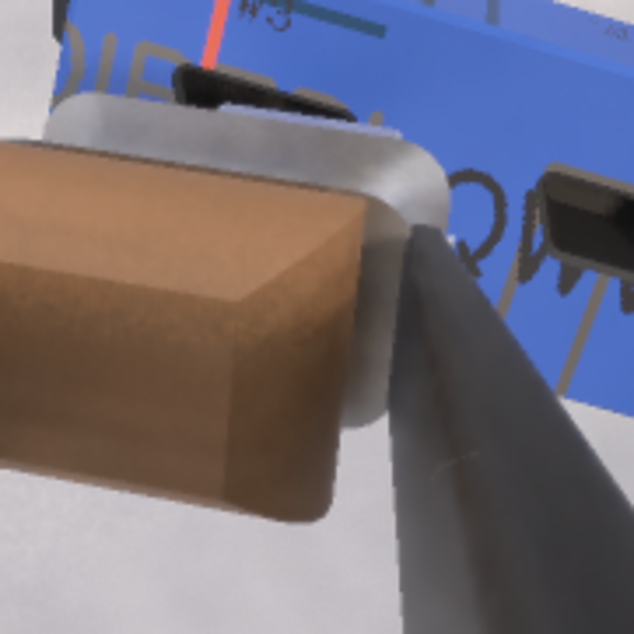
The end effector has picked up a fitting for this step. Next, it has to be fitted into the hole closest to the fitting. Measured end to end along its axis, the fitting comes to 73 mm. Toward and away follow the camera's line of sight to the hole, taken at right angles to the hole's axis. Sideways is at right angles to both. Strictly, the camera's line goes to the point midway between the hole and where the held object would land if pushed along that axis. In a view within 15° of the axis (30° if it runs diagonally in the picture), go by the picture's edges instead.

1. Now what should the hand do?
Tilt the fitting's tail end 8° right, pivoting on its tip. Turn it 10° clockwise, as seen from its tail end. Shift the fitting 6.6 mm left and 4.2 mm away from the camera. Then guide it straight in.
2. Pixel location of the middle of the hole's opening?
[258, 129]
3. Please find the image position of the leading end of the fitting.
[308, 151]
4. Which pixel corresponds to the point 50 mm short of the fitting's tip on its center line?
[181, 285]
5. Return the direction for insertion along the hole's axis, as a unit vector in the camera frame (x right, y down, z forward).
[0.09, -0.47, 0.88]
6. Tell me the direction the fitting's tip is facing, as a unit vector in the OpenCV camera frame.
[0.21, -0.41, 0.89]
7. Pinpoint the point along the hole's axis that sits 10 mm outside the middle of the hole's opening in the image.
[247, 152]
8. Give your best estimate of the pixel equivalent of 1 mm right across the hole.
8.0
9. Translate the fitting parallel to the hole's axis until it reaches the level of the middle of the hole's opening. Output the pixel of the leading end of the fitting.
[319, 120]
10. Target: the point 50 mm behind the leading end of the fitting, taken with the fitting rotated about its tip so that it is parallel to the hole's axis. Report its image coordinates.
[249, 316]
